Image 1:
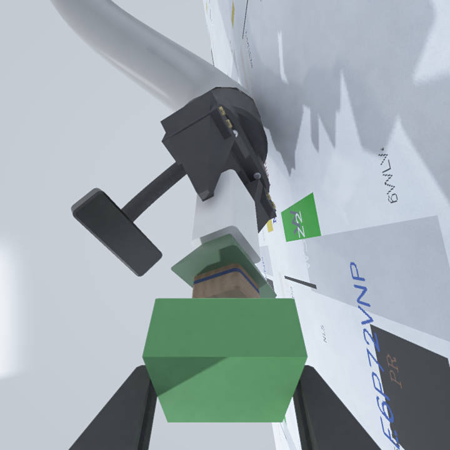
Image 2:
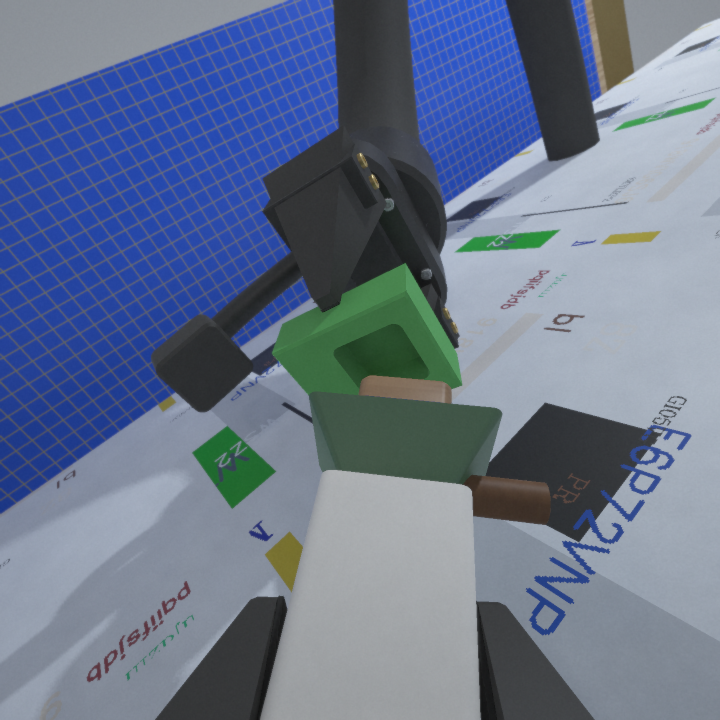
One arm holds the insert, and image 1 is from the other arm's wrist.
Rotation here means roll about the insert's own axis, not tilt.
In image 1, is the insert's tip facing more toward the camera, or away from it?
toward
